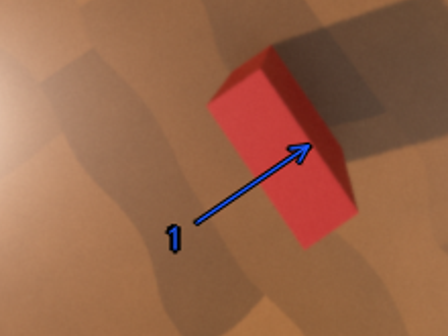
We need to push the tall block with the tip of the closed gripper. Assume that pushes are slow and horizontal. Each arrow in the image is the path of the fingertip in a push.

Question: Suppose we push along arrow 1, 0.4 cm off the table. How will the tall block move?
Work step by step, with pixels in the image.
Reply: The push goes from (196, 222) to (308, 146).
In the image, it goes mostly right.
The center of mass is at (285, 130). Projected to the push's height, it's at (286, 111).
The push's line passes below the center of mass.
Pushing right, below the center of mass, turns it counterclockwise.
Answer: It slides, and turns counterclockwise by about 30° (seen from above).
